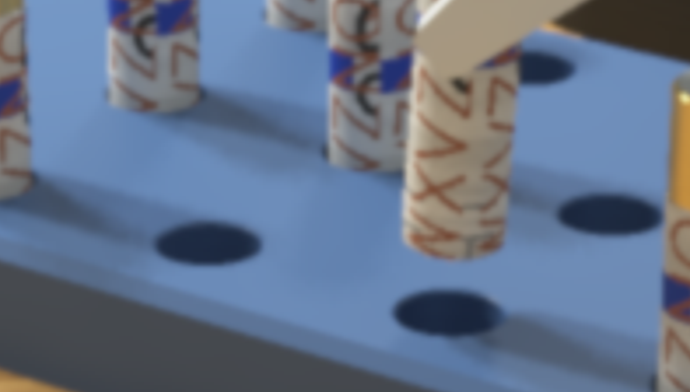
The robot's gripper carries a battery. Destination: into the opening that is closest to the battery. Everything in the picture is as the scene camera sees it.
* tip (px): x=453, y=241
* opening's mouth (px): x=450, y=312
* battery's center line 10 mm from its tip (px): x=460, y=150
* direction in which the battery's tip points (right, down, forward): [-0.04, 0.85, 0.53]
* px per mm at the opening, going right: 9.7
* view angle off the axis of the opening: 65 degrees
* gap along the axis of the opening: 8 mm
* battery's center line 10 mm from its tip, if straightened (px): x=454, y=149
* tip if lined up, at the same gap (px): x=451, y=241
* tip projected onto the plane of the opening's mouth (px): x=451, y=312
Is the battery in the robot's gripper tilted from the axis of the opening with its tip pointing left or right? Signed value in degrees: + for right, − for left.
-3
